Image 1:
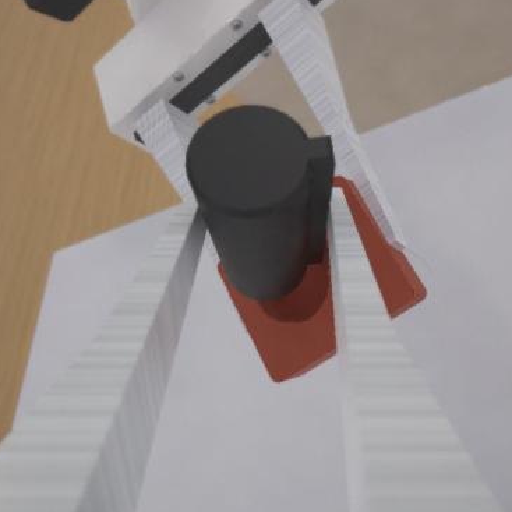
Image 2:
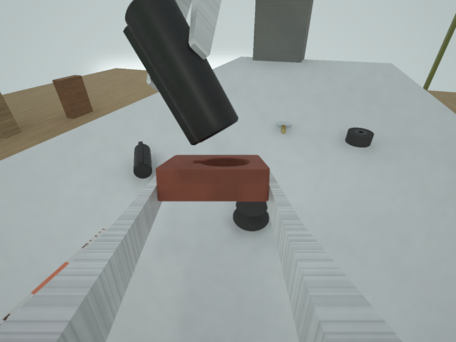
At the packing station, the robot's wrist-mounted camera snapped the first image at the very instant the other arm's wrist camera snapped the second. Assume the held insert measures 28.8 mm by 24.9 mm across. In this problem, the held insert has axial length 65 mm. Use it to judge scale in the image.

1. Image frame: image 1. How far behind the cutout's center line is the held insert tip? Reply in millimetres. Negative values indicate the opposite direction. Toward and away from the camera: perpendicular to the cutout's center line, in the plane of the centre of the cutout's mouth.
0.0
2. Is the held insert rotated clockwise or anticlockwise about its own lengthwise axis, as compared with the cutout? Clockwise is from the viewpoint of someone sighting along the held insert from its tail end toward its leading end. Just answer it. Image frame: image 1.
clockwise
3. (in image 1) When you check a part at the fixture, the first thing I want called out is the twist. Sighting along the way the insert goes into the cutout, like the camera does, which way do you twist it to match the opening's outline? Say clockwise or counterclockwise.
counterclockwise
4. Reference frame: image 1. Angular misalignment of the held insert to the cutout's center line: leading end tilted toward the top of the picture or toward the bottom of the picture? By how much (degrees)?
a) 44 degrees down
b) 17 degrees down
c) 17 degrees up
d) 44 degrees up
b
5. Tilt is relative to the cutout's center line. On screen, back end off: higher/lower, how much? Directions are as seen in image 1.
Higher, 17°
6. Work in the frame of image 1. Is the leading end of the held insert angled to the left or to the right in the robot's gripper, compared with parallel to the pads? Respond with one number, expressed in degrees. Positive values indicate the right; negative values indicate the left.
0
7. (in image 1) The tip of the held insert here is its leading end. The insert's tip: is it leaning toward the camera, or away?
away
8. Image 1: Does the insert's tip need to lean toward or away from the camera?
It needs to lean toward the camera.
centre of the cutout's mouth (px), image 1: [289, 280]
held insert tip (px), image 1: [266, 260]
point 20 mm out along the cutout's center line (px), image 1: [258, 279]
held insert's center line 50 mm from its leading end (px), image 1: [254, 189]
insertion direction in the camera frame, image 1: [0.42, 0.13, 0.90]
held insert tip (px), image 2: [218, 131]
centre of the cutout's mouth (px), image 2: [225, 161]
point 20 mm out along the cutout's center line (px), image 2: [225, 124]
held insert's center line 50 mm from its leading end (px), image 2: [166, 39]
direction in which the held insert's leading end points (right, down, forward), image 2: [0.49, 0.85, 0.19]
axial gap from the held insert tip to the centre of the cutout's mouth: 16.3 mm
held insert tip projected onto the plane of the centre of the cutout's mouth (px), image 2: [218, 163]
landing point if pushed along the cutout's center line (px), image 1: [290, 263]
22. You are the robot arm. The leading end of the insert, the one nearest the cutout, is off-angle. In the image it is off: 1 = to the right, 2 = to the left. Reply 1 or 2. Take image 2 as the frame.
1
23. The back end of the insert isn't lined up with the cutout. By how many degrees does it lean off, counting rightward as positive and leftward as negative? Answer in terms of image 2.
-29°
